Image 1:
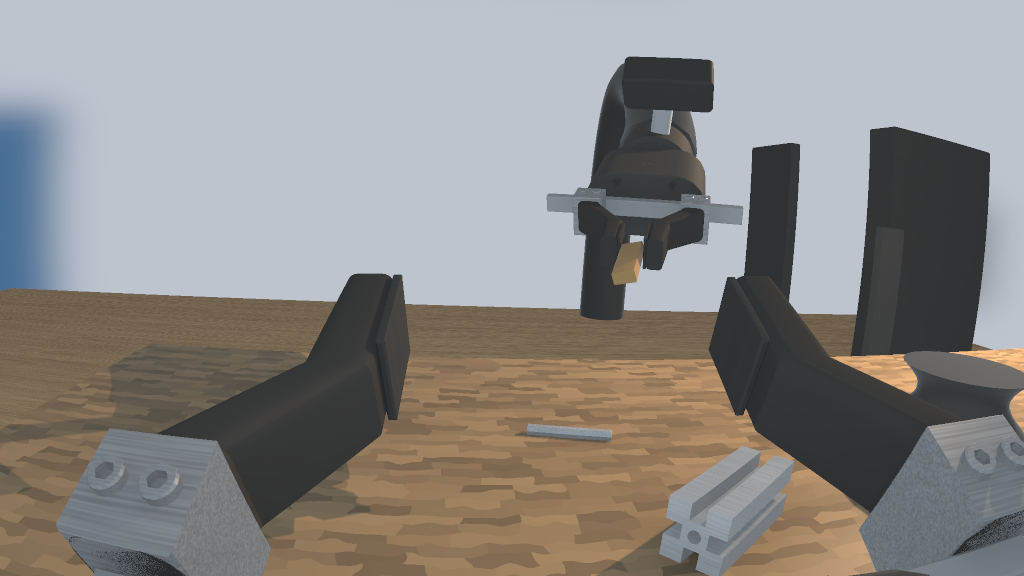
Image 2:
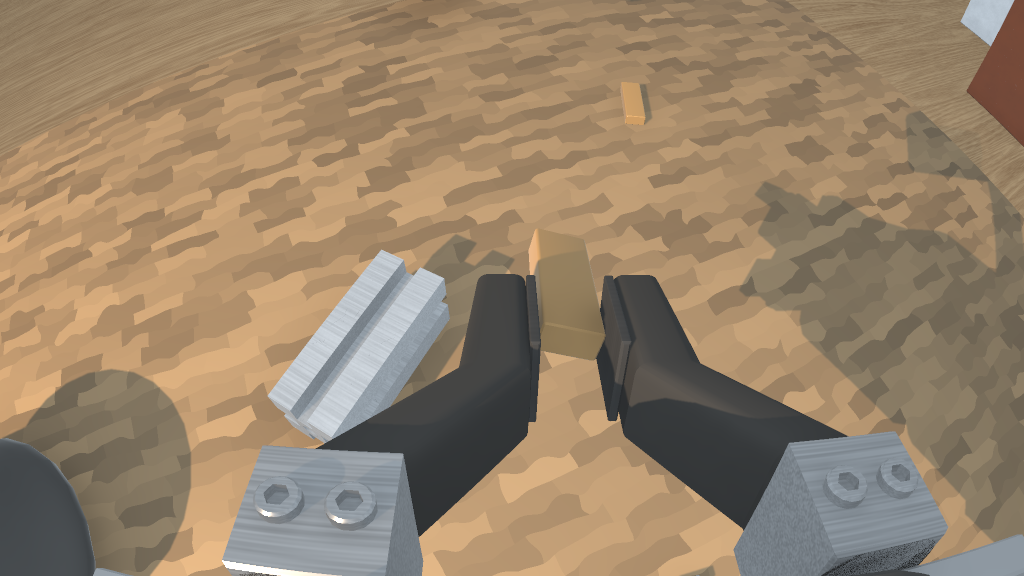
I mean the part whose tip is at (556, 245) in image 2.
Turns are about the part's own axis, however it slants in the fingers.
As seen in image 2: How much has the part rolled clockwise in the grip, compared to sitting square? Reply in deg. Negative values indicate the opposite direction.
14

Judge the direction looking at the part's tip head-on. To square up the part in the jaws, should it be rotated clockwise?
Yes

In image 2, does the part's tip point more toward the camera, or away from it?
Away

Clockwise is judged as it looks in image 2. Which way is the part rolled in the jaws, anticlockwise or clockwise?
Clockwise

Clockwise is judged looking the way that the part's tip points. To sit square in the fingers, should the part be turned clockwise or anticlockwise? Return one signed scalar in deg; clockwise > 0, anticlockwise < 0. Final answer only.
-14
